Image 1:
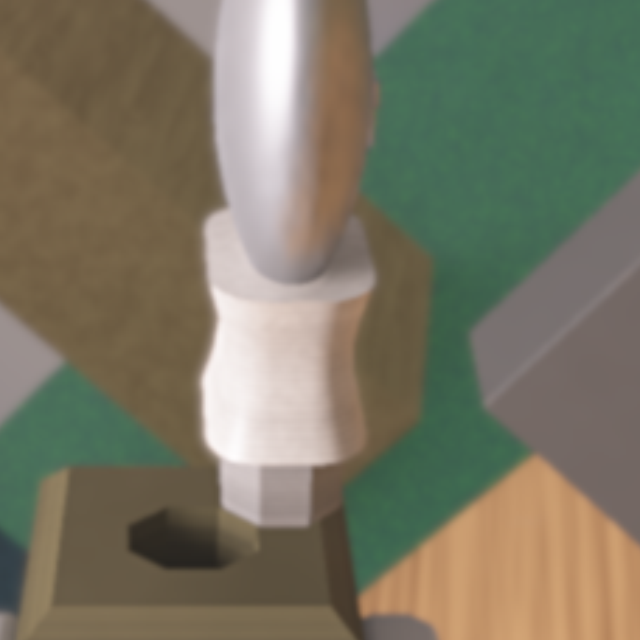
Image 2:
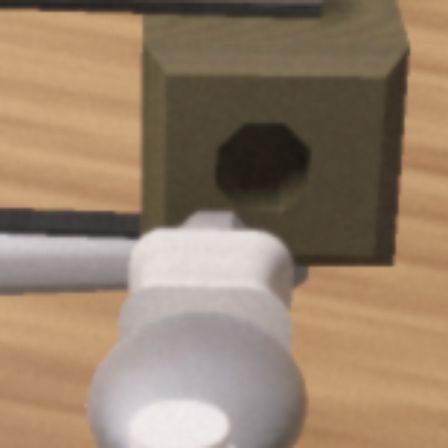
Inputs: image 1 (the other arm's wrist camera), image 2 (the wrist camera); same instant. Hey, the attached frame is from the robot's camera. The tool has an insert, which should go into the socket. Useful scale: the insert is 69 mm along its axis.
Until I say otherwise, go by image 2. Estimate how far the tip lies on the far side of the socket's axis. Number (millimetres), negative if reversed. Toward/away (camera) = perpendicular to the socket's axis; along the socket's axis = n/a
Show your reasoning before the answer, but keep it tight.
Image 2: tip at (214, 248), socket at (263, 167)
Image 1: tip at (280, 495), socket at (192, 537)
Let g be the gap along the axis, d the offset away from image 2's camera, and s the offset to the right in image 2
s ≈ -5.2 mm
In image 2 it looks 7.2 mm out along the axis: 0.4 g + 0.92 d + 0.03 s = 7.2
In image 1 it looks 2.8 mm out along the axis: 0.88 g + 0.04 d + 0.48 s = 2.8
Solving: g = 5.8 mm, d = 5.5 mm
So: 5.5
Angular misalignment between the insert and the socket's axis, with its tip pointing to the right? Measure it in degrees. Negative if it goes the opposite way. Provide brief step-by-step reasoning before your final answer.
Tip at (214, 248)
30 mm back along its center line: (196, 406)
If it were straight, that would be at (220, 406)
The difference has a component of 24.2 px to the left
At about 12.07 px/mm, that's 24.2 / 12.07 = 2.0 mm
Its rear end leans asin(2.0 / 30) = 4° that way, so its tip points to the right
So: 4
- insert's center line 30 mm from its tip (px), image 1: (293, 72)
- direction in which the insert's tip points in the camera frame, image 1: [0.00, 0.88, 0.47]
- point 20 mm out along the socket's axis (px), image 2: (272, 257)
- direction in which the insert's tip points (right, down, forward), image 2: [0.07, -0.46, 0.89]
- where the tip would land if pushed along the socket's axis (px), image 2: (213, 223)
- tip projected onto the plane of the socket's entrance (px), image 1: (278, 570)
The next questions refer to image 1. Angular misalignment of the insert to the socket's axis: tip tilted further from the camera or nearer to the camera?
further
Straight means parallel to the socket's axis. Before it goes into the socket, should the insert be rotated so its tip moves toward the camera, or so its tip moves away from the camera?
It should be rotated so its tip moves toward the camera.
